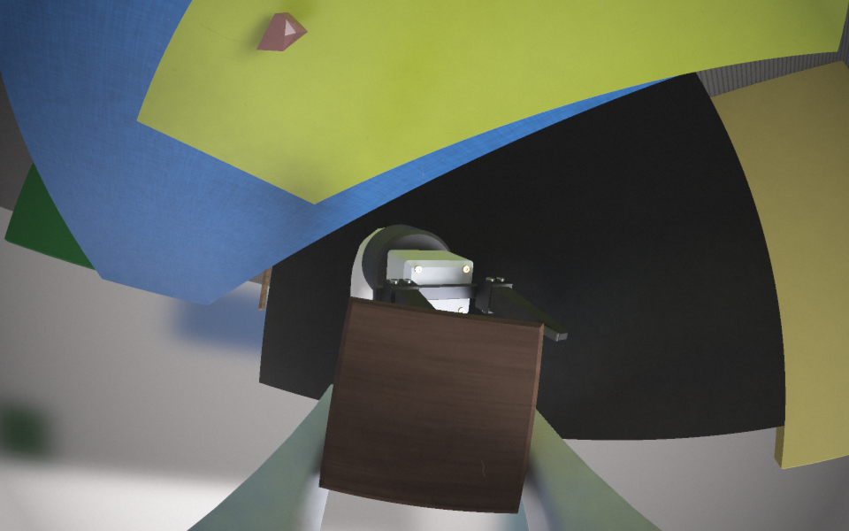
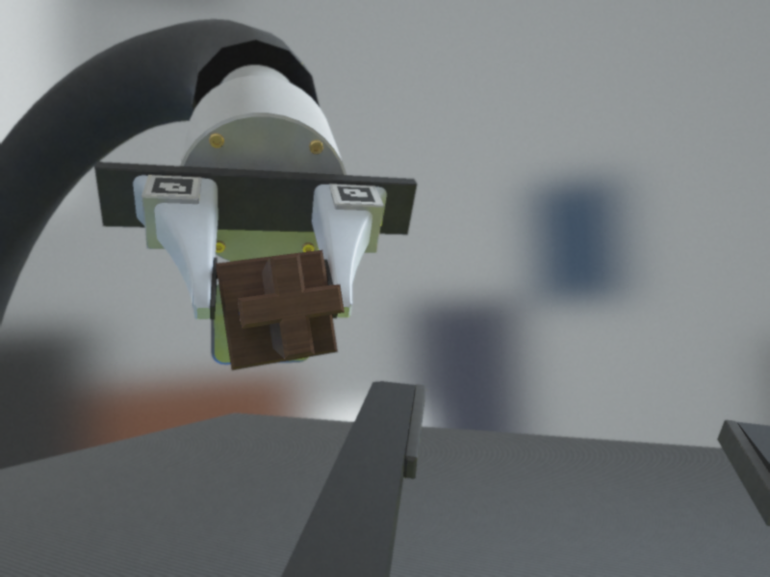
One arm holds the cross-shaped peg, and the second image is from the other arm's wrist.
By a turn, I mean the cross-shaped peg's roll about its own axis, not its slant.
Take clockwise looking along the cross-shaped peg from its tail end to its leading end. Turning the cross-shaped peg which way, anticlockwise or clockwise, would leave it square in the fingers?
Anticlockwise
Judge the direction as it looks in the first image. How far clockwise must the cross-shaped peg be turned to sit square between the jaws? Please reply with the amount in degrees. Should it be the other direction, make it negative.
-8
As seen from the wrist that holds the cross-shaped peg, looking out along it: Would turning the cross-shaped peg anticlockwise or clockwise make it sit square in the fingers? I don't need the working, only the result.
Anticlockwise
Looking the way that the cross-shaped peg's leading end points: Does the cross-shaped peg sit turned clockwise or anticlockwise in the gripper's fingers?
Clockwise
